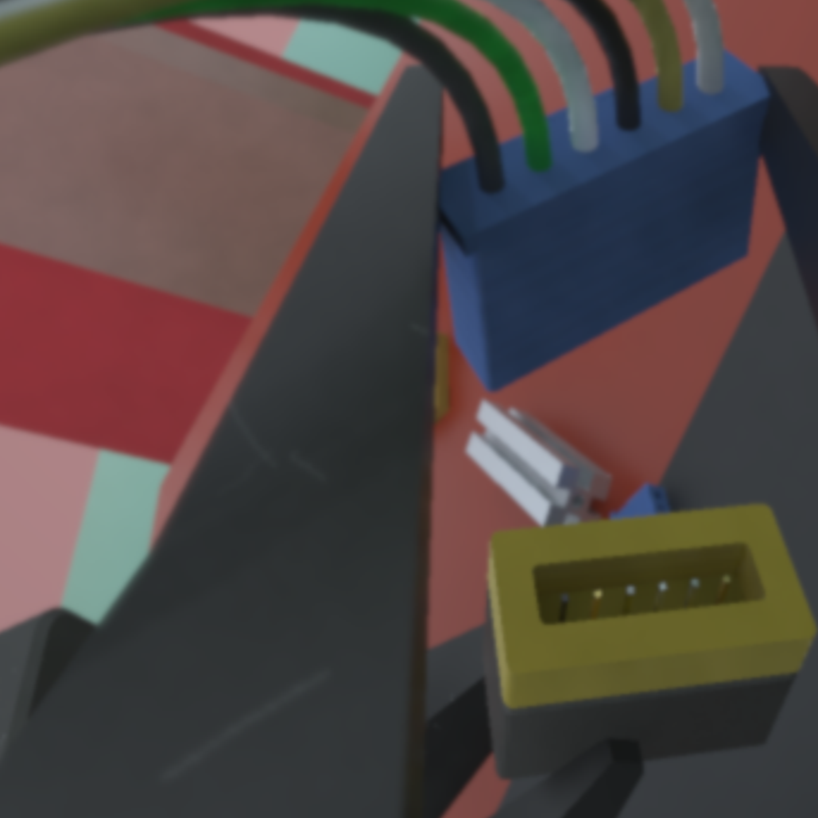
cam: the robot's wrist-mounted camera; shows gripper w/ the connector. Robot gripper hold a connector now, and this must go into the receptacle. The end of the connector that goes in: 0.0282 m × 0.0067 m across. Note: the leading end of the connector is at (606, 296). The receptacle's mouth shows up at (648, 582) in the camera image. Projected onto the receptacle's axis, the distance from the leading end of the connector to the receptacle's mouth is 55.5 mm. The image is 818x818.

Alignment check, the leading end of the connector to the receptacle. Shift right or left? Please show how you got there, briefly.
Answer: Leading end at (606, 296), receptacle at (648, 582)
Gap along the axis ≈ 55.5 mm
Pushed straight in, it lands at (559, 604)
Its miss has a component of 83.8 px left
Scale that way ≈ 8.39 px/mm
Offset = 83.8 / 8.39 = 10.0 mm
Final answer: Right
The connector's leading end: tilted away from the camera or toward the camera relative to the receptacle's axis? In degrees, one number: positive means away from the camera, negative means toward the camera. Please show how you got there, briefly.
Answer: Leading end at (606, 296)
10 mm back along its center line: (606, 219)
If it were straight, that would be at (618, 217)
The difference has a component of 5.0 px toward the camera
At about 8.31 px/mm, that's 5.0 / 8.31 = 0.6 mm
Its tail end leans asin(0.6 / 10) = 3° that way, so its leading end points away from the camera
Final answer: 3
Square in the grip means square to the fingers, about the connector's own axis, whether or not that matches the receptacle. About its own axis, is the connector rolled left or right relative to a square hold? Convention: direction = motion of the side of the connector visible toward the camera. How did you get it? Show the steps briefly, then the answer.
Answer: Across its leading end, its midline runs from (471, 367) to (727, 233)
Square in the fingers, that would run from (452, 305) to (762, 287)
So it's rolled about 28° right
Final answer: Right
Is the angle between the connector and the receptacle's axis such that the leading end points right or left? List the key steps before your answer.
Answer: Leading end at (606, 296)
10 mm back along its center line: (606, 219)
If it were straight, that would be at (618, 217)
The difference has a component of 11.0 px left
At about 11.87 px/mm, that's 11.0 / 11.87 = 0.9 mm
Its tail end leans asin(0.9 / 10) = 5° that way, so its leading end points right
Final answer: Right
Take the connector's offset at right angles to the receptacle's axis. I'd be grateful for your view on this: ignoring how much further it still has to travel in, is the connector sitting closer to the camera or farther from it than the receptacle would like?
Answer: closer
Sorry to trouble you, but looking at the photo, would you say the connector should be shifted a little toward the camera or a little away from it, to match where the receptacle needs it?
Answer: away
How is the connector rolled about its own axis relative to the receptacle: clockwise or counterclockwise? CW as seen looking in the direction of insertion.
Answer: Counterclockwise
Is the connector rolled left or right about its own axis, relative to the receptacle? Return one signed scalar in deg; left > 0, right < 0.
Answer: -22
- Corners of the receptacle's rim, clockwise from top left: (531, 565), (747, 541), (768, 599), (540, 626)
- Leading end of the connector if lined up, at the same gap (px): (724, 276)
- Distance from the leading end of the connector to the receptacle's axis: 11.7 mm
